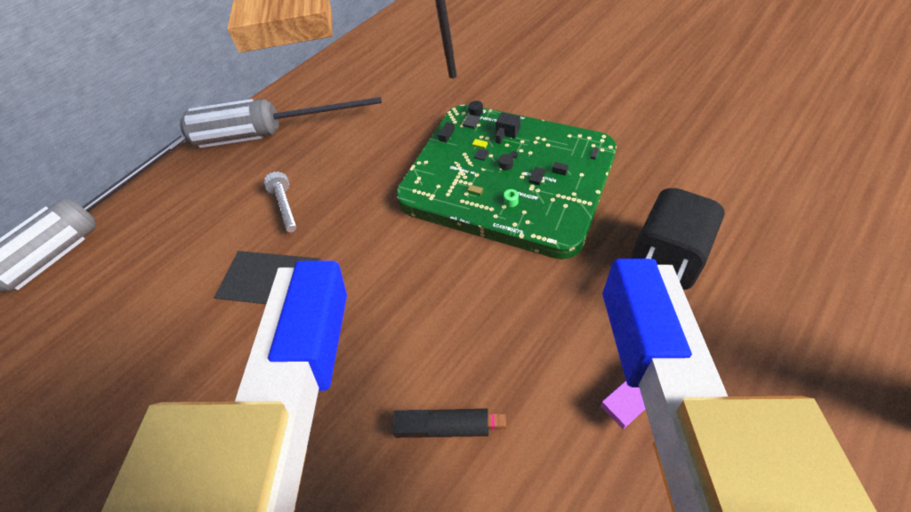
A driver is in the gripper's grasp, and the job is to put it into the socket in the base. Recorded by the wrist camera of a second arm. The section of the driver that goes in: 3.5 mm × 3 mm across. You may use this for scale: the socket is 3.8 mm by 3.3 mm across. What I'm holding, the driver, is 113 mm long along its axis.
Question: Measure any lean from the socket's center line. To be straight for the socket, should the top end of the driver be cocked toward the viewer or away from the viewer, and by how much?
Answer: Away from the viewer, 3°

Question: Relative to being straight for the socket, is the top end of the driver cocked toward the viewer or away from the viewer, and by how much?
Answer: Toward the viewer, 3°

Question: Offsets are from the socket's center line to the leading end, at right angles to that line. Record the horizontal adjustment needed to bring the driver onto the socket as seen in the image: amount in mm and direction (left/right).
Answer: 22 mm right

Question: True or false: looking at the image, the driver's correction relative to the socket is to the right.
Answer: True

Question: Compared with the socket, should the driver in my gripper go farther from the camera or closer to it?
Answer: It should go closer to the camera.

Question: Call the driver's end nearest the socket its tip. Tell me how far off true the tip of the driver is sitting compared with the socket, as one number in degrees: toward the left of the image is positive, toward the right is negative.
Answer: -3°

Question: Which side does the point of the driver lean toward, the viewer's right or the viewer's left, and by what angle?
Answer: The viewer's right, 3°
